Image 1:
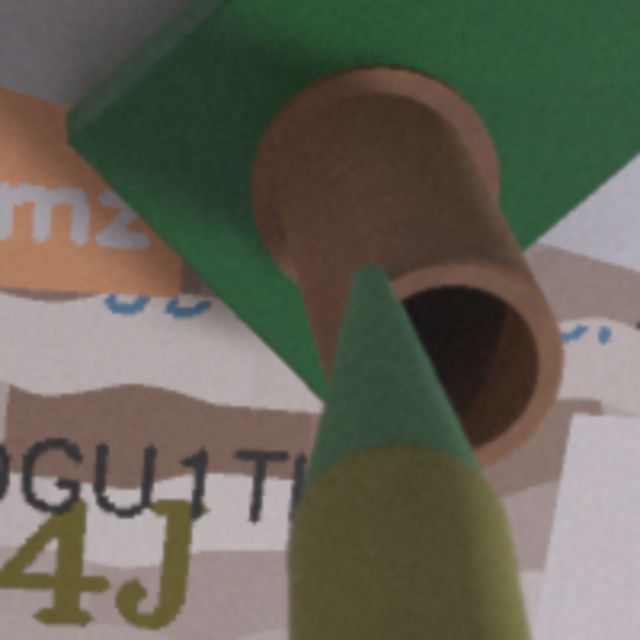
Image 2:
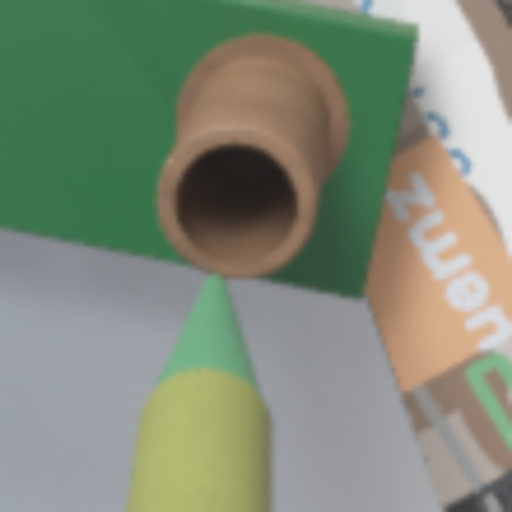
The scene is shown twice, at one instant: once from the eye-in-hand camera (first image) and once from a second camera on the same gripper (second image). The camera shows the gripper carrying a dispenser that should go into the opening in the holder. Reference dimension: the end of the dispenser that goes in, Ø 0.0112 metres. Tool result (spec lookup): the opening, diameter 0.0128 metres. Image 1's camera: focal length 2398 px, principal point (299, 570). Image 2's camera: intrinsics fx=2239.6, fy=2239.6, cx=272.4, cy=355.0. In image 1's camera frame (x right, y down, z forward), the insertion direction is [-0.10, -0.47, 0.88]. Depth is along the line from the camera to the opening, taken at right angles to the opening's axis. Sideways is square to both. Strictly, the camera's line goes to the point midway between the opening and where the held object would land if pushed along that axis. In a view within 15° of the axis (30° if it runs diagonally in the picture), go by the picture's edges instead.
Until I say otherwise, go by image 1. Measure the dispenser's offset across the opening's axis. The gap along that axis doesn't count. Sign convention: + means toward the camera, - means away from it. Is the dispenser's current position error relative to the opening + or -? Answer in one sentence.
The error is +.

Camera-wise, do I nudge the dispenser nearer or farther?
farther

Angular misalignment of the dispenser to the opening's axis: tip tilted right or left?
Right

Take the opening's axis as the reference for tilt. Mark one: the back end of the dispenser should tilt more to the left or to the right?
right
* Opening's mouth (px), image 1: (447, 371)
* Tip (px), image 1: (370, 279)
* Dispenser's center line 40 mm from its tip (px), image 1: (401, 570)
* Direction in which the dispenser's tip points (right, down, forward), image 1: [-0.02, -0.49, 0.87]
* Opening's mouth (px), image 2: (236, 203)
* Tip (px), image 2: (215, 285)
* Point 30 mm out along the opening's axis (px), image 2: (209, 288)
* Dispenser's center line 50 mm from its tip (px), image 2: (201, 493)
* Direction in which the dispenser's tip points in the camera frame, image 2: [0.00, -0.37, 0.93]
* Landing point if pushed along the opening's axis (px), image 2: (215, 284)
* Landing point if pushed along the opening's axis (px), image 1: (369, 277)
